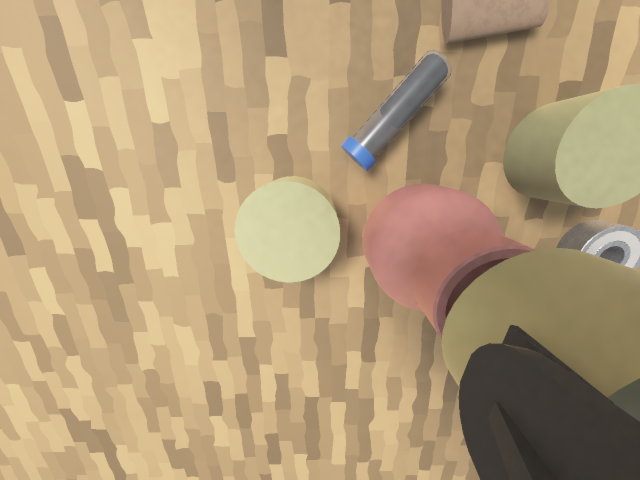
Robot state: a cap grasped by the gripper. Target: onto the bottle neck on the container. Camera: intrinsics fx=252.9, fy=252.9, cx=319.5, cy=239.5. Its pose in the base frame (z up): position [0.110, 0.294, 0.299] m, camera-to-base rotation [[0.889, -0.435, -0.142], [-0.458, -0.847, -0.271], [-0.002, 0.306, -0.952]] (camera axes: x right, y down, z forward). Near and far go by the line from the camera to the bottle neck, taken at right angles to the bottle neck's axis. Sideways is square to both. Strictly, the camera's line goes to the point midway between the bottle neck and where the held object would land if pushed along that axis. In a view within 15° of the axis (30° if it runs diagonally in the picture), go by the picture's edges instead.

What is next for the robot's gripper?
It's lined up and straight, so slide it straight on.
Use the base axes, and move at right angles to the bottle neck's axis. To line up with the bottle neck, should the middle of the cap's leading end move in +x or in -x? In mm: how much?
0.2 mm -x
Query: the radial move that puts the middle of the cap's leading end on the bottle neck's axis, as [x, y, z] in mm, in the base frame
[-0.2, -0.4, 0.0]
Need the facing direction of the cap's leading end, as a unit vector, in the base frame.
[0.00, 0.00, -1.00]
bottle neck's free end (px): (499, 307)
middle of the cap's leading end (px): (531, 331)
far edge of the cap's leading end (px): (583, 375)
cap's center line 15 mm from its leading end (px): (596, 385)
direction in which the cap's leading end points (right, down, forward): [0.00, -0.31, 0.95]
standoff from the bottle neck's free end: 11.3 mm
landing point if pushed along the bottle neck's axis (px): (499, 305)
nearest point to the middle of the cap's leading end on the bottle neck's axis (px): (530, 333)
